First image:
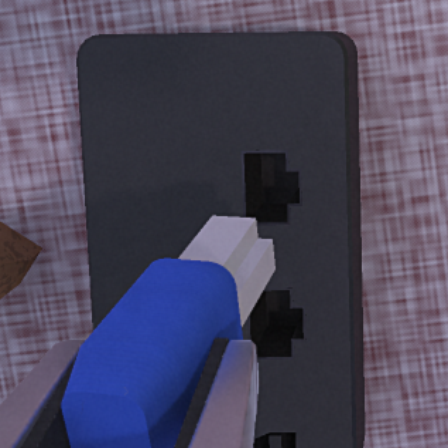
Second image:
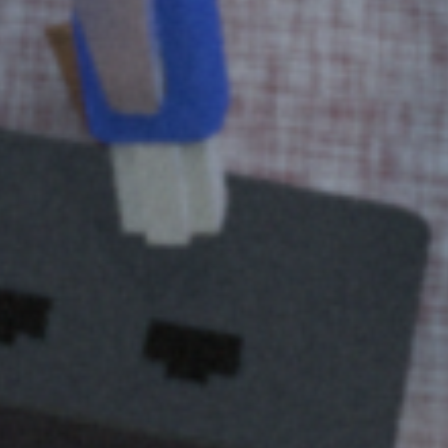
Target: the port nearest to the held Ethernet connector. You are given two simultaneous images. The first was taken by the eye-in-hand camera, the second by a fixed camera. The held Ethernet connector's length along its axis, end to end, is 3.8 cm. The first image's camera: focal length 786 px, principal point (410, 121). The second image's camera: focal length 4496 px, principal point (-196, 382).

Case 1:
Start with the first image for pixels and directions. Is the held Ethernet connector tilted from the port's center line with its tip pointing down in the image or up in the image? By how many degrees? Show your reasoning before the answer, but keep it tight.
Tip at (238, 250)
30 mm back along its center line: (143, 390)
If it were straight, that would be at (178, 326)
The difference has a component of 69.4 px down in the image
At about 8.67 px/mm, that's 69.4 / 8.67 = 8.0 mm
Its rear end leans asin(8.0 / 30) = 15° that way, so its tip points up in the image
So: Up, 15°
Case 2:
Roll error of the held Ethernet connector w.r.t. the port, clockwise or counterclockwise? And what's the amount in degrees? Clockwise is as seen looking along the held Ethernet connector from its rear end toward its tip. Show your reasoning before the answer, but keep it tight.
Across its tip, its midline runs from (210, 248) to (267, 252)
Matched to the port, that would run from (210, 249) to (267, 252)
So it's rolled about 1° clockwise
So: Clockwise, 1°
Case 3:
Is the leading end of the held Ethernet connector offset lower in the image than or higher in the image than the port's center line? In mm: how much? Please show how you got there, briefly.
Tip at (238, 250), port at (265, 187)
Gap along the axis ≈ 22.6 mm
Pushed straight in, it lands at (267, 215)
Its miss has a component of 27.3 px down in the image
Scale that way ≈ 5.61 px/mm
Offset = 27.3 / 5.61 = 4.9 mm
So: Lower, 4.9 mm
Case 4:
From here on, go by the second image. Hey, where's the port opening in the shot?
(192, 348)
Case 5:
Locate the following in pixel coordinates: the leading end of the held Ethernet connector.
(176, 218)
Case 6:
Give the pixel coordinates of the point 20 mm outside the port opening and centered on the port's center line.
(212, 240)
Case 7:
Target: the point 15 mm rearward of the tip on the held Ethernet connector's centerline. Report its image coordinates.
(160, 117)
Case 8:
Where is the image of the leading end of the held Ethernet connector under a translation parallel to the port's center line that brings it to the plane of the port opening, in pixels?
(154, 341)
